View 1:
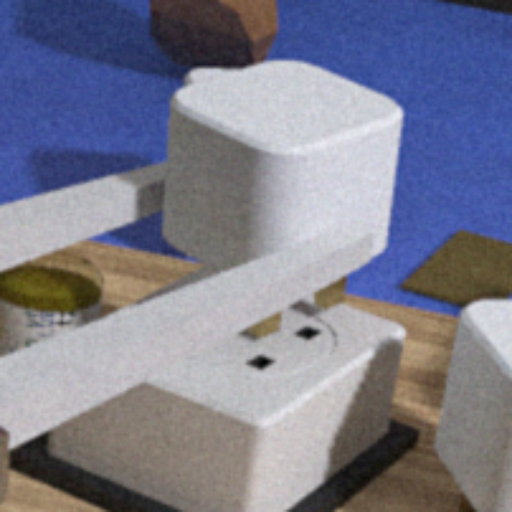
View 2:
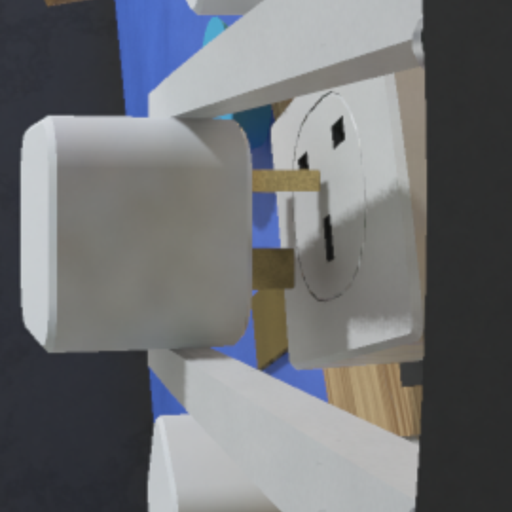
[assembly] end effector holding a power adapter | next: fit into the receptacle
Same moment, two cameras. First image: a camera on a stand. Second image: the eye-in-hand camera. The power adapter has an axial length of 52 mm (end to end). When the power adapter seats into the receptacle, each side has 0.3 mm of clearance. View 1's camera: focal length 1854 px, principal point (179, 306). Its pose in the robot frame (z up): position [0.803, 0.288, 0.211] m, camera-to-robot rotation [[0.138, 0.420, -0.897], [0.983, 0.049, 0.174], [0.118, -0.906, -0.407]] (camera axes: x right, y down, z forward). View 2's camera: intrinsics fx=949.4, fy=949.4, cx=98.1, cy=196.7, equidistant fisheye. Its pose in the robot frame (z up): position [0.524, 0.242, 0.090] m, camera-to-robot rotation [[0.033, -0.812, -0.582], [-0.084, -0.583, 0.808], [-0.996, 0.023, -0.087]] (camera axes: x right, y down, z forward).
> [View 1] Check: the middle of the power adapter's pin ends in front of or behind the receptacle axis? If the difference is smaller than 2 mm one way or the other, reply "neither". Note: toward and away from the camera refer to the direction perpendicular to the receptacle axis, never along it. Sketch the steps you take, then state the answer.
View 1: tip at (268, 302), receptacle at (249, 334)
View 2: tip at (292, 229), receptacle at (324, 199)
Let g be the gap along the axis, d the offset away from view 1's camera, and s the offset to the right in view 1
s ≈ 3.3 mm
In view 1 it looks 8.0 mm out along the axis: 0.91 g + 0.42 d = 8.0
In view 2 it looks 5.9 mm across the axis (down is positive): 0.64 d - 0.76 s = 5.9
Solving: g = 2.7 mm, d = 13.1 mm
Answer: Behind

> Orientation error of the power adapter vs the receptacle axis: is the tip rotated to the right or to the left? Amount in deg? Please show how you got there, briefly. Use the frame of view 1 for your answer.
Tip at (268, 302)
50 mm back along its center line: (286, 107)
If it were straight, that would be at (298, 102)
The difference has a component of 11.0 px to the left
At about 4.45 px/mm, that's 11.0 / 4.45 = 2.5 mm
Its rear end leans asin(2.5 / 50) = 3° that way, so its tip points to the right
Answer: 3 degrees right

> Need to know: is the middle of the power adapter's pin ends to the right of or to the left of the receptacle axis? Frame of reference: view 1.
Right

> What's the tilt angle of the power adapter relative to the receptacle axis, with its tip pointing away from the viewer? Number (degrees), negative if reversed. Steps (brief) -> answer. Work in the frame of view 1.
If it were straight, the power adapter would be seen about 67° from end-on
It's seen about 61° from end-on
Its rear end leans 67 - 61 = 6° toward the viewer, so its tip points away from the viewer
Answer: +6

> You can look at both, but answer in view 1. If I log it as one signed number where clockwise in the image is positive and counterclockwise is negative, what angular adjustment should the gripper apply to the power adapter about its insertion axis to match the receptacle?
-14°

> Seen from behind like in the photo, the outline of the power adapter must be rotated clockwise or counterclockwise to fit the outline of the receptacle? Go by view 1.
counterclockwise

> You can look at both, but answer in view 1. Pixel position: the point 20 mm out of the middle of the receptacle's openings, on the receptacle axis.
(260, 254)

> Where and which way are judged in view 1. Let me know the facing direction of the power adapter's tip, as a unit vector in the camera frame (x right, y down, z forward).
[-0.06, 0.87, 0.49]

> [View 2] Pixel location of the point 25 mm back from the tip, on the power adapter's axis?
(171, 231)

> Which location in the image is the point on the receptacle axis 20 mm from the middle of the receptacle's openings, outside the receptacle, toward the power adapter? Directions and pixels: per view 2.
(220, 201)

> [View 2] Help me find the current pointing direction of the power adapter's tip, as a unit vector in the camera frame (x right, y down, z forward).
[0.98, 0.00, 0.19]

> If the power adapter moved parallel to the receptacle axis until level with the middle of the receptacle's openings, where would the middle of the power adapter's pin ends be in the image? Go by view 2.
(306, 229)

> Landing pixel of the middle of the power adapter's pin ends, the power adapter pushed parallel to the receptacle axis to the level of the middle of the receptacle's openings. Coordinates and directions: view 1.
(266, 313)

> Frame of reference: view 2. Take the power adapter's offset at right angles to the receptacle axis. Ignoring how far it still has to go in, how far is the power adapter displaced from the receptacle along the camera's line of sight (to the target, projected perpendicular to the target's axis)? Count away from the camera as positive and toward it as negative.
+12.2 mm

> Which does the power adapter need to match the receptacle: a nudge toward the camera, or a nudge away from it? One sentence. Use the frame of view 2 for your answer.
It needs a nudge toward the camera.

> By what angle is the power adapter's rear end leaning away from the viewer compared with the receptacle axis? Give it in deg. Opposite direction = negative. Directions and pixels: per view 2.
-6
